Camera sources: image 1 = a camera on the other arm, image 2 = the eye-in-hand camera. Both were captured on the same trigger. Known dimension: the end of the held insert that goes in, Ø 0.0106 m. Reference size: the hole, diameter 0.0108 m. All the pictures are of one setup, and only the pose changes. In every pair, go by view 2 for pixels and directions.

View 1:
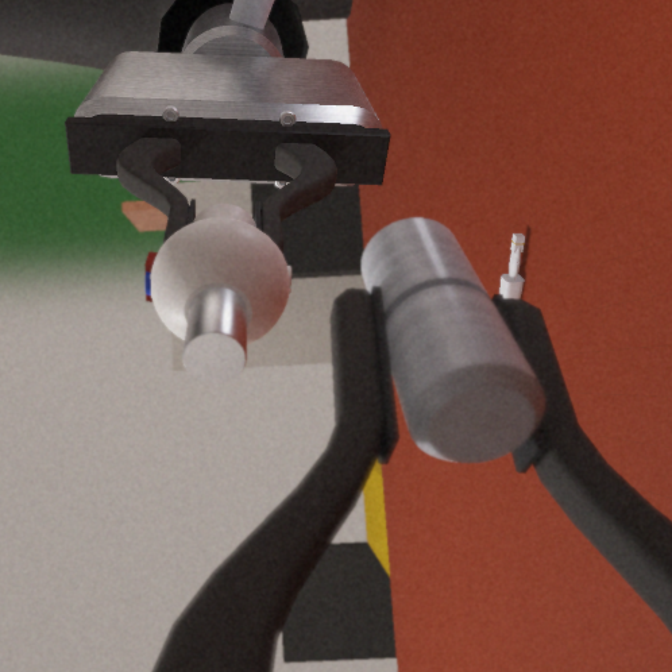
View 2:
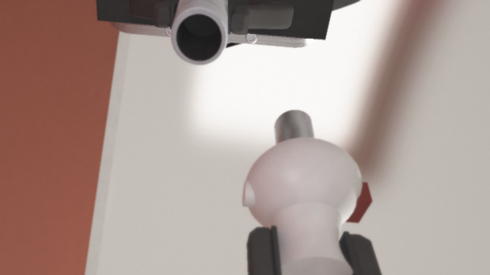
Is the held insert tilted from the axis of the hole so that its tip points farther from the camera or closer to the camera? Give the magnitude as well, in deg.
4° closer

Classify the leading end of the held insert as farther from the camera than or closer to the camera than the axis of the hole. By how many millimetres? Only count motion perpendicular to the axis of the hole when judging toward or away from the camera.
26.1 mm farther
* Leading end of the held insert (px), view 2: x=292, y=124

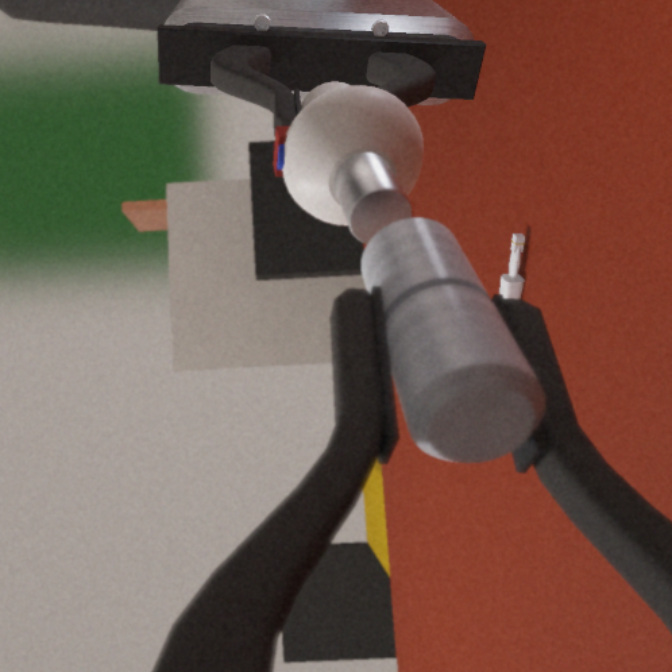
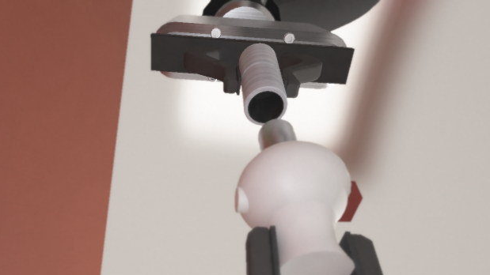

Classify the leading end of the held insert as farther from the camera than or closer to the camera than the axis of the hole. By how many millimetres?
0.8 mm farther
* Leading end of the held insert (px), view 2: x=275, y=133
